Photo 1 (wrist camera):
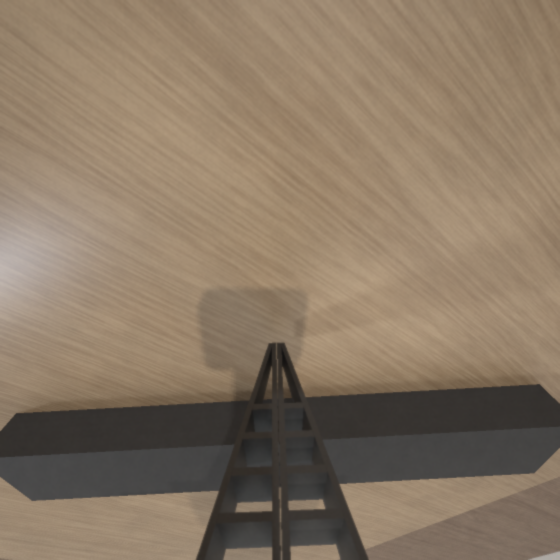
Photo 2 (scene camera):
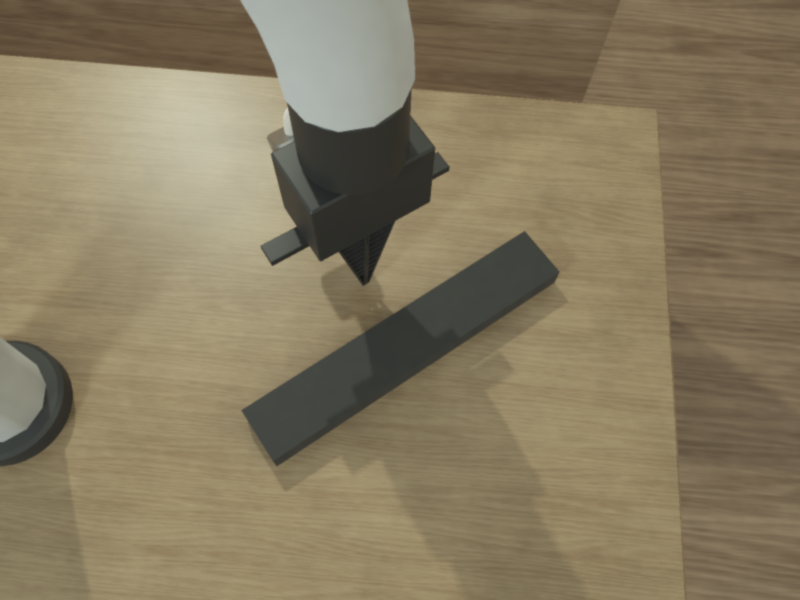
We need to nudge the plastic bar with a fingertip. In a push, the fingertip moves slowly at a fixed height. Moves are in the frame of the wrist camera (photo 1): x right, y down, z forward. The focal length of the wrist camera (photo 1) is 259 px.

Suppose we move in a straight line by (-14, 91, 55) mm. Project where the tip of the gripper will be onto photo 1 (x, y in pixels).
(254, 478)

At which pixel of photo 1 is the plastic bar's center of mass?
(280, 443)

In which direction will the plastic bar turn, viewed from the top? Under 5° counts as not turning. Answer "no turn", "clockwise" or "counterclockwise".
counterclockwise
